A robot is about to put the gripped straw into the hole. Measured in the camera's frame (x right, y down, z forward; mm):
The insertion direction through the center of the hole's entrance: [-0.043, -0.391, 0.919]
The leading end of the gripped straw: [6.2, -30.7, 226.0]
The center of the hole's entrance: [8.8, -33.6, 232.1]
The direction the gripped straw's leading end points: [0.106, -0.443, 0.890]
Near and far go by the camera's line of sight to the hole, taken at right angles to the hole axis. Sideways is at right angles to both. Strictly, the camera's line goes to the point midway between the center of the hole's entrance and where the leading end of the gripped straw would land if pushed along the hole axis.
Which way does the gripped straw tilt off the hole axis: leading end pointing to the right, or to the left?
right

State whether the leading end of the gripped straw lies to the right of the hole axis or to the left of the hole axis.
left

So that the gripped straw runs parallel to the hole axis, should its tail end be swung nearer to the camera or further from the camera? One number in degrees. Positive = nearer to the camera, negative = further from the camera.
1.0
